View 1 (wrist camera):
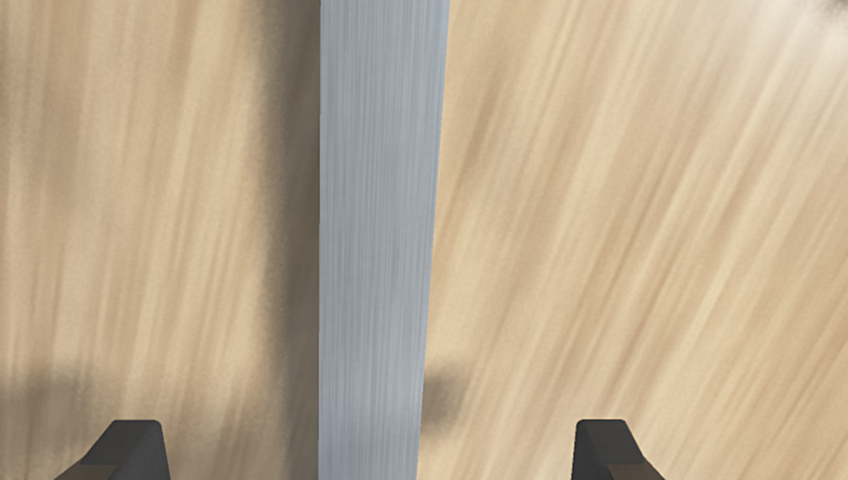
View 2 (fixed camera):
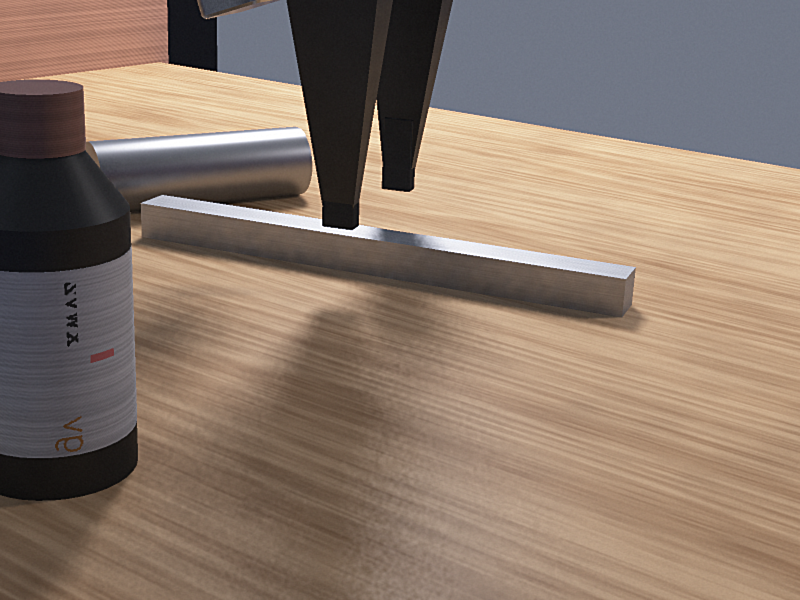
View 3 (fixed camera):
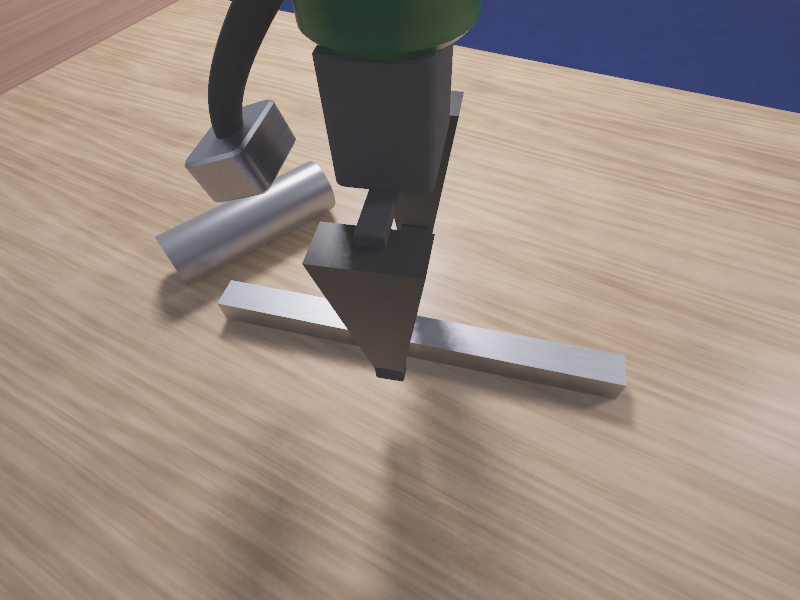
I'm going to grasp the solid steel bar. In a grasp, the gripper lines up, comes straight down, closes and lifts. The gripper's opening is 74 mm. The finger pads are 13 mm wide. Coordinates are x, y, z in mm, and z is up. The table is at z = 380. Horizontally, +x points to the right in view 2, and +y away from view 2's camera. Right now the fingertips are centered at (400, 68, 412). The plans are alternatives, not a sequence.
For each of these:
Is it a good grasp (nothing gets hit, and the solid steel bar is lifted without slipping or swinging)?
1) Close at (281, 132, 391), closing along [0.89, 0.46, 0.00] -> No.
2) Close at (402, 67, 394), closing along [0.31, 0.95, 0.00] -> Yes.
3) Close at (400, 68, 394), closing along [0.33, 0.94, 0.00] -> Yes.
